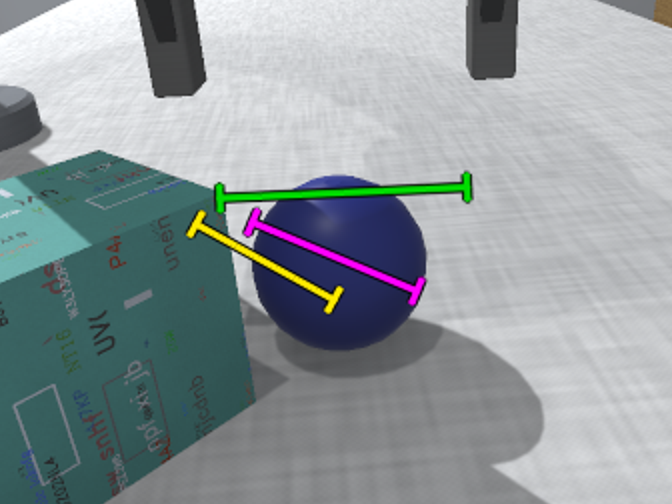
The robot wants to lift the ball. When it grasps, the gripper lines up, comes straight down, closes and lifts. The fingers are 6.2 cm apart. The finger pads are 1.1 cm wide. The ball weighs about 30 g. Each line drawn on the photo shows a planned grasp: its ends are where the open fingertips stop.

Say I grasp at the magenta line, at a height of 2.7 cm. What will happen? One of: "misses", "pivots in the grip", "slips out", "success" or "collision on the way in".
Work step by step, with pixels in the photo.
Open fingertips: (252, 222) and (416, 291)
Way in: clear.
The fingers overlap it by 1.9 cm from their tips.
Width at the pads: 4.3 cm
Once gripped, the pads press on it about 10° from head-on.
Weight: about 30 g
Center of mass: (339, 263), 0.4 cm horizontally from the middle of where it's gripped
The pads can hold that.
Answer: success
